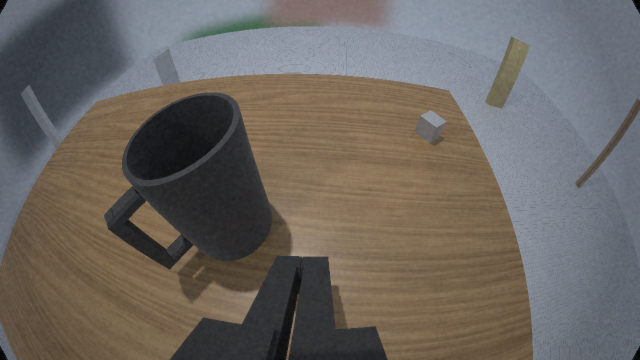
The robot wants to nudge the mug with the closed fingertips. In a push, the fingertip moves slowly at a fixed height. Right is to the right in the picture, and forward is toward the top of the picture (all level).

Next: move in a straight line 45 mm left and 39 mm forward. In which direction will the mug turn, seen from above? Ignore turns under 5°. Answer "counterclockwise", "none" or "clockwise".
counterclockwise

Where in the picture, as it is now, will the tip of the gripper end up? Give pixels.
(239, 209)

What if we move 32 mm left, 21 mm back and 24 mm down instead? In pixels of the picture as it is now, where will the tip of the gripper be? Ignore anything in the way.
(256, 305)

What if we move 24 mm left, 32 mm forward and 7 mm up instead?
(265, 214)

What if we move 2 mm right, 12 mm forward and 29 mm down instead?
(309, 264)
